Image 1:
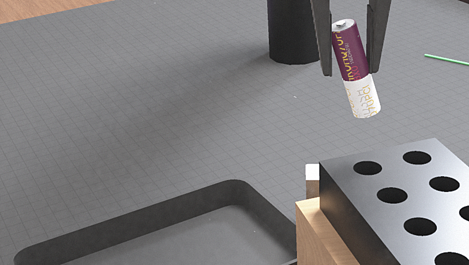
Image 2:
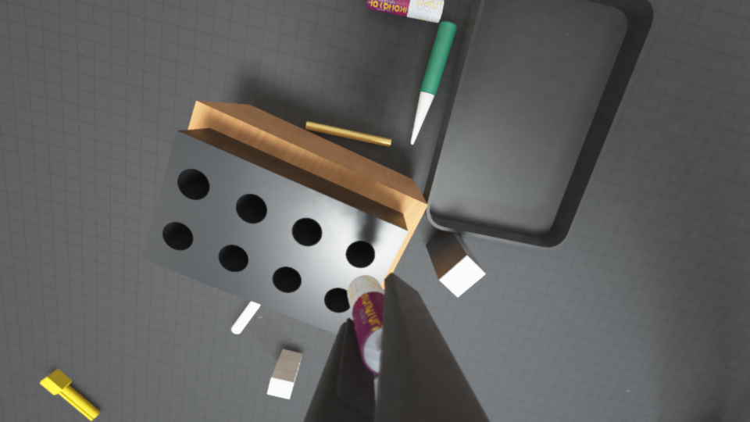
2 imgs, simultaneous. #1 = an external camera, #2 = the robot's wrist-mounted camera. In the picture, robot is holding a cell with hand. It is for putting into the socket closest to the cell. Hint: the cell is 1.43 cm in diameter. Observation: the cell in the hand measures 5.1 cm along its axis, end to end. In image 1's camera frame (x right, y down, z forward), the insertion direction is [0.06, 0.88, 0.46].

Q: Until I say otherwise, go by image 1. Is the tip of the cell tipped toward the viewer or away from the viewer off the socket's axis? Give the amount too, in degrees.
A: away, 4°
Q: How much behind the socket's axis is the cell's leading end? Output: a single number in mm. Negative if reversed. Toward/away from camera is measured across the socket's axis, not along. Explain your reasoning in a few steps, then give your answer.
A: Image 1: tip at (367, 111), socket at (367, 167)
Image 2: tip at (364, 291), socket at (360, 254)
Let g be the gap along the axis, d the offset away from image 1's camera, and s the offset to the right in image 1
s ≈ -0.8 mm
In image 1 it looks 29.3 mm out along the axis: 0.86 g + 0.51 d = 29.3
In image 2 it looks 3.4 mm across the axis (right is positive): 0.73 d - 0.68 s = 3.4
Solving: g = 31.7 mm, d = 3.9 mm
Final answer: 3.9
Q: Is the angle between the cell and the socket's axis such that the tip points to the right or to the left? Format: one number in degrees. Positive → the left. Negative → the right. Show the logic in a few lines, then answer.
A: Tip at (367, 111)
50 mm back along its center line: (341, 25)
If it were straight, that would be at (368, 19)
The difference has a component of 27.3 px to the left
At about 2.08 px/mm, that's 27.3 / 2.08 = 13.1 mm
Its tail end leans asin(13.1 / 50) = 15° that way, so its tip points to the right
Final answer: -15
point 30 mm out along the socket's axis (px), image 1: (368, 117)
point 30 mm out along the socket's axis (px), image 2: (357, 284)
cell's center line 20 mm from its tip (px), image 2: (371, 309)
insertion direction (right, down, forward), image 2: [0.00, -0.28, 0.96]
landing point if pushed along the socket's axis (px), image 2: (366, 259)
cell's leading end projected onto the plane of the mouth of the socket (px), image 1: (366, 164)
